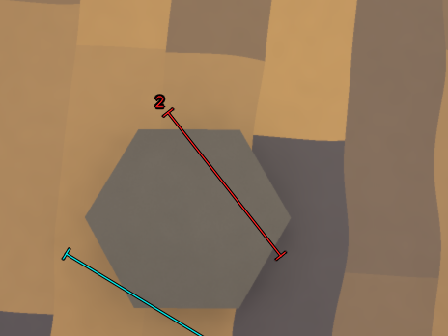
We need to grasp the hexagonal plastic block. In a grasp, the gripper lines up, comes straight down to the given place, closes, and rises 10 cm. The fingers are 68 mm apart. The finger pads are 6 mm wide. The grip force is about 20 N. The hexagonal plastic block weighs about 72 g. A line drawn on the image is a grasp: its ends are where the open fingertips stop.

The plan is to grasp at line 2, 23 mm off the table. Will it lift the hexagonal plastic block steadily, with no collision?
No.
